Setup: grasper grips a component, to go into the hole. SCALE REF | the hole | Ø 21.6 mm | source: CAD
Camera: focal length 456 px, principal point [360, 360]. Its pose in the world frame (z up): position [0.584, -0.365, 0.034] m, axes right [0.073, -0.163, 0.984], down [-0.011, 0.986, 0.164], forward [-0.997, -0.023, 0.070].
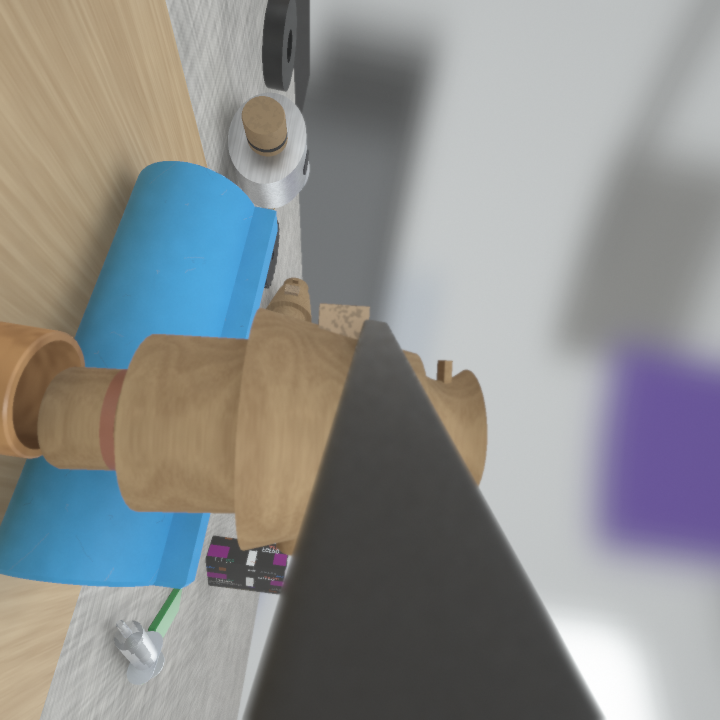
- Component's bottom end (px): [66, 416]
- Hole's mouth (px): [51, 394]
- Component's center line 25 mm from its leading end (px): [191, 421]
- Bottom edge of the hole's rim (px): [35, 449]
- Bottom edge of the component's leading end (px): [59, 466]
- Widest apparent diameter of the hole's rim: 113 px
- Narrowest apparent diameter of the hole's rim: 63 px
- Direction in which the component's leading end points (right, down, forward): [-0.99, -0.05, -0.10]
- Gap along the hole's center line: 1.3 mm
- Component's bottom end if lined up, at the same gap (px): [58, 395]
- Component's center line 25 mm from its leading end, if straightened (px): [188, 435]
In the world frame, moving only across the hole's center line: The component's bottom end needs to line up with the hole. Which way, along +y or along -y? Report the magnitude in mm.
4.8 mm -y
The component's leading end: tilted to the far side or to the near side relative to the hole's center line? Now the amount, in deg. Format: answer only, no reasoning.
0°
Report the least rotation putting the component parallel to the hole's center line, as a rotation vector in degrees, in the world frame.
[-6, 2, 0]
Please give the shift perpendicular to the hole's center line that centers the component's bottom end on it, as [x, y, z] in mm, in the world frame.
[4.5, -4.8, 0.0]
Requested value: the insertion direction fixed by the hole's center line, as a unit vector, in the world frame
[0.00, 0.00, -1.00]
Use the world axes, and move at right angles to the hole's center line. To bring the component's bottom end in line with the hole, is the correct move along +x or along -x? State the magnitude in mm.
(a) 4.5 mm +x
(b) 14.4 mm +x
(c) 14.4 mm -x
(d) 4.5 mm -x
a
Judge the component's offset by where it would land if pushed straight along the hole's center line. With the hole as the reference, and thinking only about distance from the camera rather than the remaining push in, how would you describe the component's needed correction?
Closer to the camera
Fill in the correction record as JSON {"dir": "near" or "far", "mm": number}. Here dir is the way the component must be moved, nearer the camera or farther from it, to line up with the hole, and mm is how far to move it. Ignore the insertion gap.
{"dir": "near", "mm": 5.2}
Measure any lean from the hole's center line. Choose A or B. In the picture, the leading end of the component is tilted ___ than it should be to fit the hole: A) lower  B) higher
A
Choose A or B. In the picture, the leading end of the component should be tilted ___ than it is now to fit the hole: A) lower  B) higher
B
